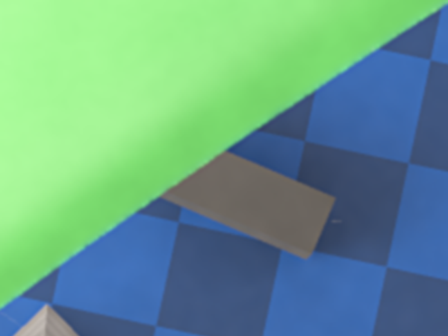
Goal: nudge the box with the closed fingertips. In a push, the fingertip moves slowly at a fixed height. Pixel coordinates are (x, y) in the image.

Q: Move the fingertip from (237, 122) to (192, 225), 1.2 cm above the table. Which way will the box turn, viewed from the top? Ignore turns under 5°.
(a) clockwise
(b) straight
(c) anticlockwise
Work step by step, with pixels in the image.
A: In the image, it goes mostly down.
The center of mass is at (243, 196).
The push's line passes left of the center of mass.
Pushing down, left of the center of mass, turns it counterclockwise.
Answer: c
